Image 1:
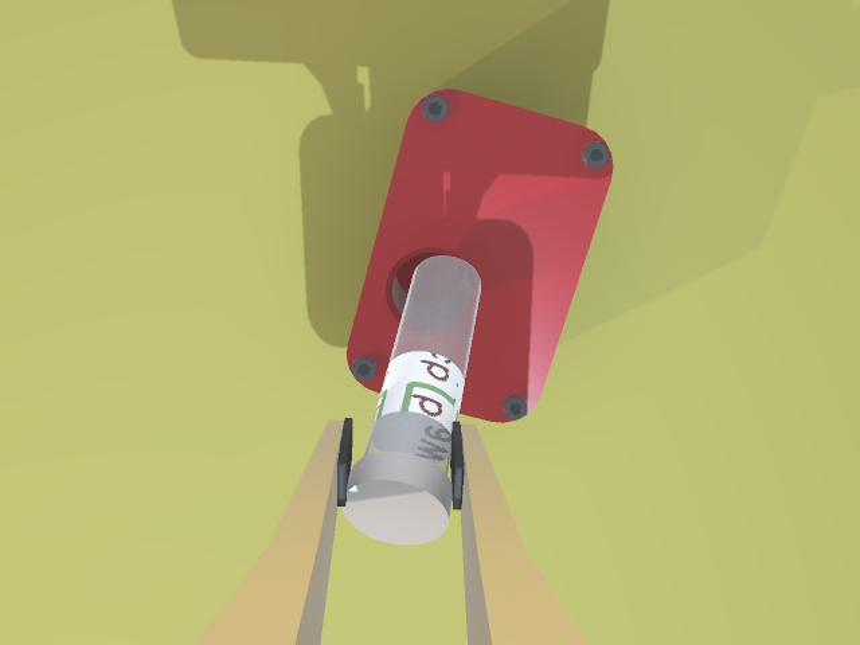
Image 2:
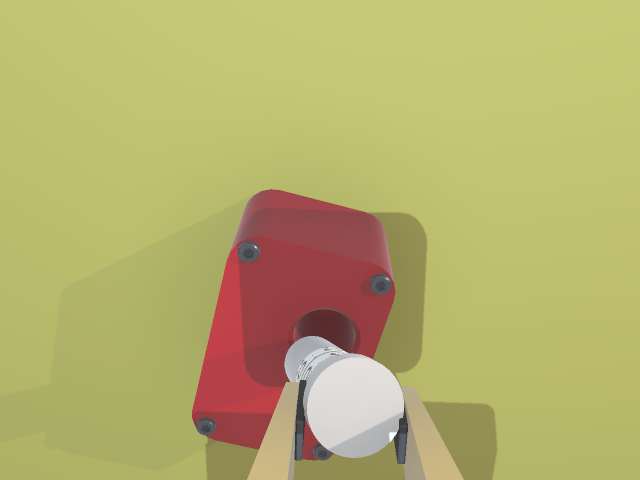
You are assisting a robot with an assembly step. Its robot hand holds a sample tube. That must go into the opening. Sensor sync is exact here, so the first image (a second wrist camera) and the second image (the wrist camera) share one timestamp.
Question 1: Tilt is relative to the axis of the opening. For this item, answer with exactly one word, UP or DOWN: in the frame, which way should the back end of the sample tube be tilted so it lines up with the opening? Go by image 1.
UP
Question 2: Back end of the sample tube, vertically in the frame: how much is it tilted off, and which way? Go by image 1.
27°, down
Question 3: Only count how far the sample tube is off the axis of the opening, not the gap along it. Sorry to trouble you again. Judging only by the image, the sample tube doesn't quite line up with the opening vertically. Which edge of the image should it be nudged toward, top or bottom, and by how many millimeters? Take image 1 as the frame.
Bottom, 4.2 mm
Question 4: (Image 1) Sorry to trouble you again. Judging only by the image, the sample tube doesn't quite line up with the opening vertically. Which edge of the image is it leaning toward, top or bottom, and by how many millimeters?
Top, 4.2 mm
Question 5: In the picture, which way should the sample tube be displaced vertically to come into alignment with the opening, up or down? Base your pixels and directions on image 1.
Down
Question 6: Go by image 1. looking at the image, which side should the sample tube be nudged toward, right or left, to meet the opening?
left
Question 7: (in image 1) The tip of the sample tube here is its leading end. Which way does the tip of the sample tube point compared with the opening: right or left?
Right
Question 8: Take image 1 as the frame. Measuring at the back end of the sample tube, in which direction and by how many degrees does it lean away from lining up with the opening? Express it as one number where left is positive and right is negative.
+10°
